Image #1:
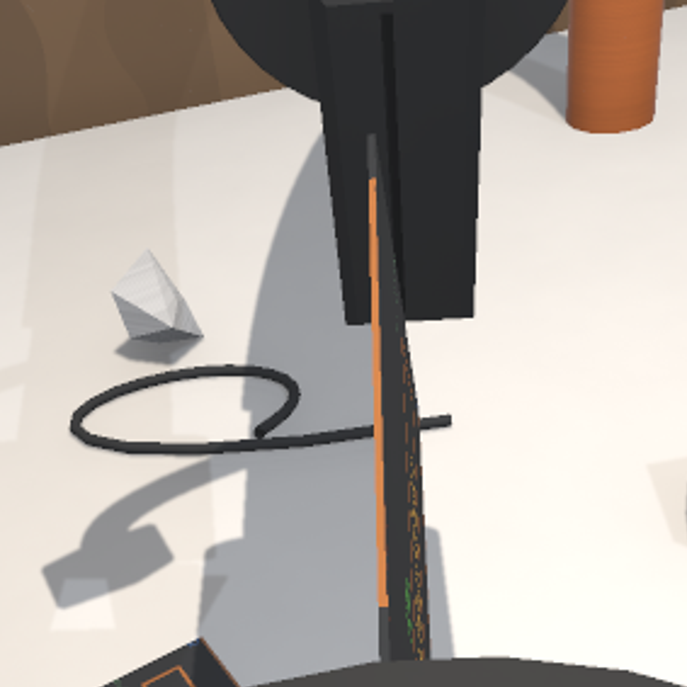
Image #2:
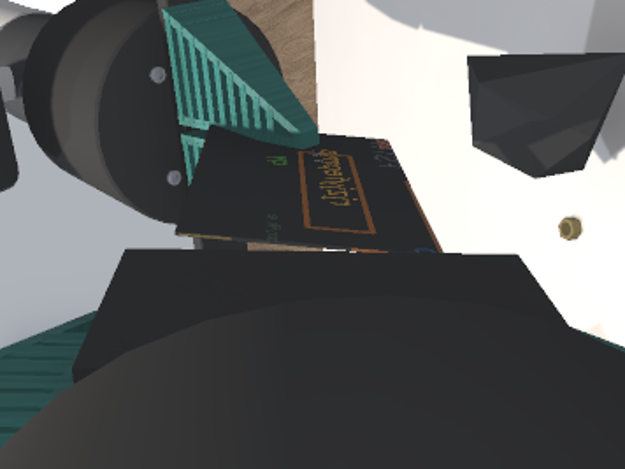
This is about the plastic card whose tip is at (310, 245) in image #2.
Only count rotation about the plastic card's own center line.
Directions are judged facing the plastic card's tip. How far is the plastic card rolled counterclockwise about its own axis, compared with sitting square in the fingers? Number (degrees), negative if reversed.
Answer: -10.5
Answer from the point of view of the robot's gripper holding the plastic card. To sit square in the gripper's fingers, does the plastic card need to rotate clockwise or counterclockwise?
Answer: Clockwise
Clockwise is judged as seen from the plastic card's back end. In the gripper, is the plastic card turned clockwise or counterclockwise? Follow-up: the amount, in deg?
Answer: Counterclockwise, 10.5 deg
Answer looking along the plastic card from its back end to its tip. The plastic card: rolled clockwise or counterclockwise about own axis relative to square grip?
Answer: Counterclockwise
